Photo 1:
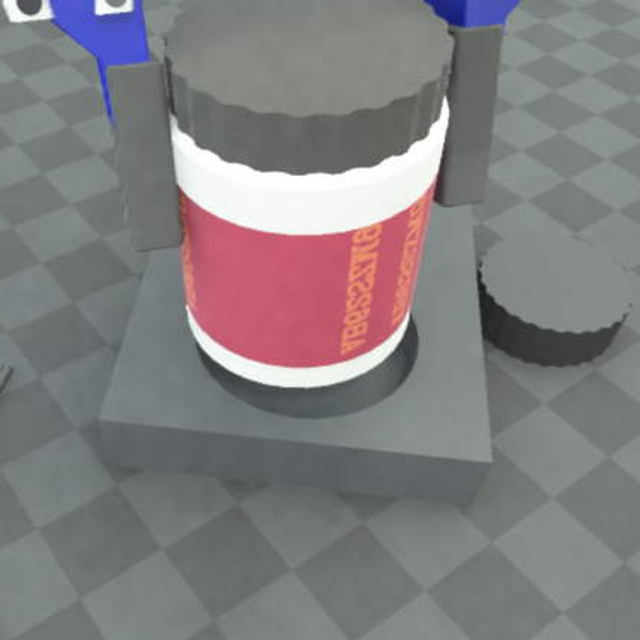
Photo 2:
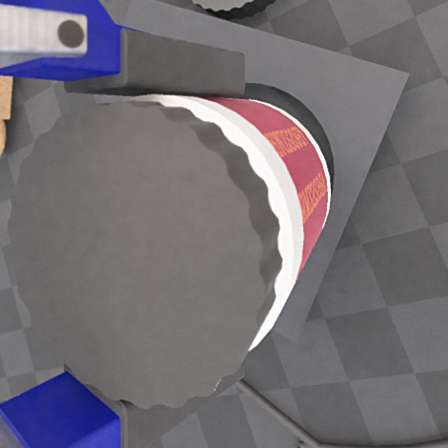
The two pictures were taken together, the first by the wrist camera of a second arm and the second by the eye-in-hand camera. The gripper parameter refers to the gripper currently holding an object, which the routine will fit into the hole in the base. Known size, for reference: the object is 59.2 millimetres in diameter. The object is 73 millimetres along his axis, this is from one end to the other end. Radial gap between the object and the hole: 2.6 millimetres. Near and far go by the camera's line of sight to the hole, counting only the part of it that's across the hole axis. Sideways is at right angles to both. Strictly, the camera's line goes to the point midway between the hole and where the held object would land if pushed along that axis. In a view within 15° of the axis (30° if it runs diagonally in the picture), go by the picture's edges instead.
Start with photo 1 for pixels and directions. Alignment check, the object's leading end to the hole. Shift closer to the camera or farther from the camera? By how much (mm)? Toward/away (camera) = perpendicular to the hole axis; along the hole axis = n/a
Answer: 4 mm farther
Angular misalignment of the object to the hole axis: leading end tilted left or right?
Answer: right
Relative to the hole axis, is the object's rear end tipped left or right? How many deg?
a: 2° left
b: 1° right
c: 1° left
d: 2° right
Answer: a
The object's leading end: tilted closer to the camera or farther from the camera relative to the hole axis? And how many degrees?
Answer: 1° farther
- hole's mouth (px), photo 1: x=306, y=330
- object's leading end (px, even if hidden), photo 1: x=297, y=308
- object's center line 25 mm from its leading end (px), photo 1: x=299, y=235
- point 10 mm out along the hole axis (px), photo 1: x=308, y=305
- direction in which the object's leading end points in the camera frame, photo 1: [0.03, 0.60, 0.80]
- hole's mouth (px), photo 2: x=244, y=167
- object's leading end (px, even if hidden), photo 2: x=241, y=184
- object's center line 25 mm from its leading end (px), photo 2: x=214, y=199
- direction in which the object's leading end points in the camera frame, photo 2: [0.43, -0.04, 0.90]
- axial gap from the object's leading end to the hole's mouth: 13 mm
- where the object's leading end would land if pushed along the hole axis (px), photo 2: x=252, y=179
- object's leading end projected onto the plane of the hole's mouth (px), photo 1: x=294, y=340
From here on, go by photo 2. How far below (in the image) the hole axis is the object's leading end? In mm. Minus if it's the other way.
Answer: +5
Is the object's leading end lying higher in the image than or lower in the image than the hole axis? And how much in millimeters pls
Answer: 5 mm lower
